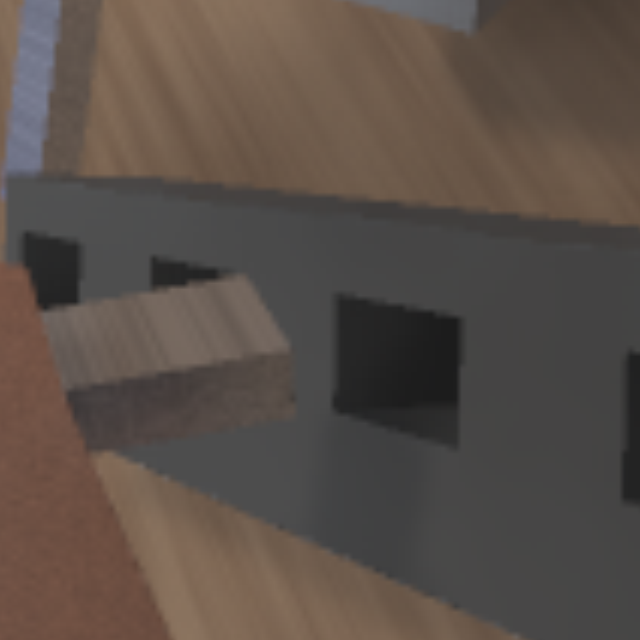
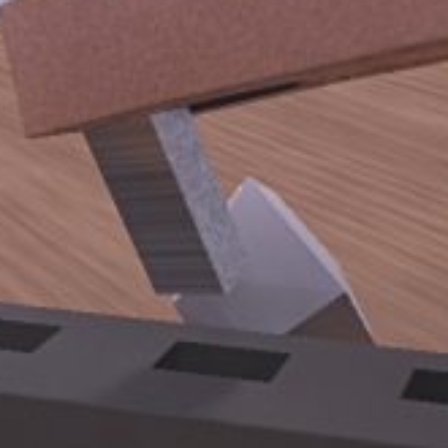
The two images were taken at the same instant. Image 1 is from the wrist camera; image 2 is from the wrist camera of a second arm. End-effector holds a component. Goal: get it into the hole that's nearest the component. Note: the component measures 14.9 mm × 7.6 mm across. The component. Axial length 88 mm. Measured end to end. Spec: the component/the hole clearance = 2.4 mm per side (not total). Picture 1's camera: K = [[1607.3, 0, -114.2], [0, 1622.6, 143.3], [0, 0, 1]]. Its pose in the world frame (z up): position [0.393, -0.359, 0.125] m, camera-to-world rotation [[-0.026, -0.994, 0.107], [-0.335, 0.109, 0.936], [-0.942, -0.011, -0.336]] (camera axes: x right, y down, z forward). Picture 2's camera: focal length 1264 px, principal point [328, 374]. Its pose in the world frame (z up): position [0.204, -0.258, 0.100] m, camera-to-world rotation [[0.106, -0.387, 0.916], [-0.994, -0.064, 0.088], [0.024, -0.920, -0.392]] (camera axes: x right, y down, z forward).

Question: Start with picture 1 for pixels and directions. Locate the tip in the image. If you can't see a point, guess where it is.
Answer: [270, 343]

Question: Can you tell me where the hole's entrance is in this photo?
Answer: [393, 367]

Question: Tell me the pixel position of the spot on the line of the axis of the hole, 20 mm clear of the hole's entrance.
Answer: [218, 374]

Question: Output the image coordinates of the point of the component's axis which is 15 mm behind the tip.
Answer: [121, 370]

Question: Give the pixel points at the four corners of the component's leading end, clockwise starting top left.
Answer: [245, 274], [291, 348], [295, 417], [250, 338]

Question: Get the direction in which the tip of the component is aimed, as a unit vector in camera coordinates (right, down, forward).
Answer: [0.98, -0.17, 0.02]

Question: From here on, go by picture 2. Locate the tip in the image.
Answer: [204, 282]

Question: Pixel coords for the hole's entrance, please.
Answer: [221, 360]

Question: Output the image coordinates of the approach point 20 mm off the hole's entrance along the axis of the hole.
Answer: [220, 239]

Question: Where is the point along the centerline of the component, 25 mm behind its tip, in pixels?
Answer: [142, 137]

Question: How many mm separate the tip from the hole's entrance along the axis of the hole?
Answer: 12 mm

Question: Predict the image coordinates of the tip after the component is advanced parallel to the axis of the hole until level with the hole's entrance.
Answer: [205, 353]

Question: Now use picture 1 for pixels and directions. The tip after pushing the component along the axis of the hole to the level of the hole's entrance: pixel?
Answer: [372, 339]

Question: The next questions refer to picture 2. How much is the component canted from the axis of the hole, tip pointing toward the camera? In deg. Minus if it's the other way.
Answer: -5.0

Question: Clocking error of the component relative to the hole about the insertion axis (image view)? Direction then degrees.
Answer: CW 20.2 deg

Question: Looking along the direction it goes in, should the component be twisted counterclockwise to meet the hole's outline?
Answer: Yes.

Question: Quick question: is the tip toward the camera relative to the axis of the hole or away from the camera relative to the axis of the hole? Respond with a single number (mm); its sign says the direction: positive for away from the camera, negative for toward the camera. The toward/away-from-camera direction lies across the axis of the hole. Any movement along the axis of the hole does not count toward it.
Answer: 3

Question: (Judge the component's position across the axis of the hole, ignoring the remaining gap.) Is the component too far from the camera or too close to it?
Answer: Too far from the camera, by 3 mm.

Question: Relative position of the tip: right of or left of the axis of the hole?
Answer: left

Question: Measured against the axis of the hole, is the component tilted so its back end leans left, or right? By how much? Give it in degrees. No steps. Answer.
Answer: left, 20.7°

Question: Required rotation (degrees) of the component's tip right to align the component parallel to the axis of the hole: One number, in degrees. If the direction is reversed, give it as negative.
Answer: -20.7

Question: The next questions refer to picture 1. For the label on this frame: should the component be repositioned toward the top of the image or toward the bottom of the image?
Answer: Bottom

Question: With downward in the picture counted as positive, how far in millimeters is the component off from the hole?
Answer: -3 mm
